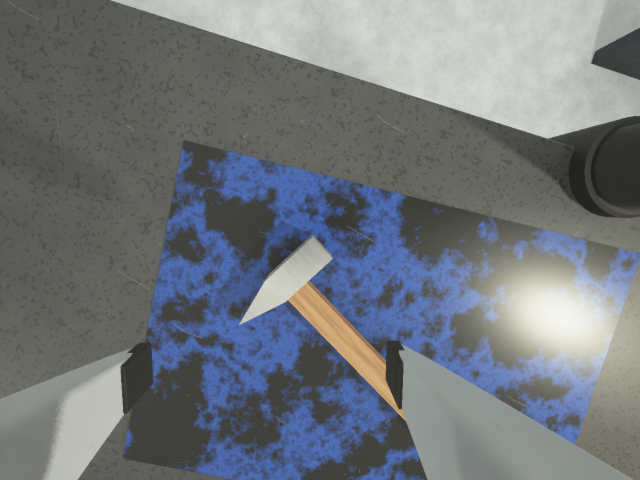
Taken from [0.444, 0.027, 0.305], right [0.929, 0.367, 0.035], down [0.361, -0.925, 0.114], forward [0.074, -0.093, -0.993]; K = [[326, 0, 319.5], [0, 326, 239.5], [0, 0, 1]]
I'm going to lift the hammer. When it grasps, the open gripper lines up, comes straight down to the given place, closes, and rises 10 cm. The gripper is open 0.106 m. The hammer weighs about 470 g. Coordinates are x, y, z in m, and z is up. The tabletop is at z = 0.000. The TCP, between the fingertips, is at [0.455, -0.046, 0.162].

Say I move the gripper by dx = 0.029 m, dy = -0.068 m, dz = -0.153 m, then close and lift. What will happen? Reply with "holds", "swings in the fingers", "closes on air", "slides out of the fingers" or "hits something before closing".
hits something before closing

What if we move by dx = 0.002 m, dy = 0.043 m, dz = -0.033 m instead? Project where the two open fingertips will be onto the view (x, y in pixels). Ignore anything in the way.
[210, 264] and [404, 264]

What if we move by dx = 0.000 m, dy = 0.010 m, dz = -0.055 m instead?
[200, 305] and [371, 304]
